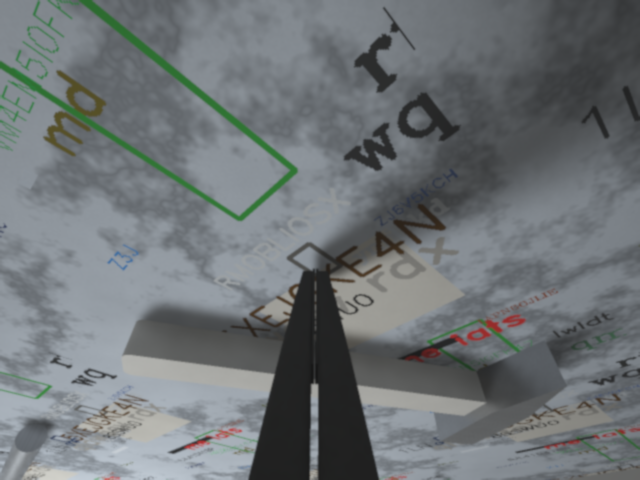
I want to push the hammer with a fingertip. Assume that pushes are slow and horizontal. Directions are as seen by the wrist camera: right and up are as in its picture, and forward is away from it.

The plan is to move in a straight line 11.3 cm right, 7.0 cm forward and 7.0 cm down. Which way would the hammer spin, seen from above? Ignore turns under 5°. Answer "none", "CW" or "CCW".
CW

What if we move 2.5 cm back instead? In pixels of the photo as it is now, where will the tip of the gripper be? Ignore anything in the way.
[314, 290]
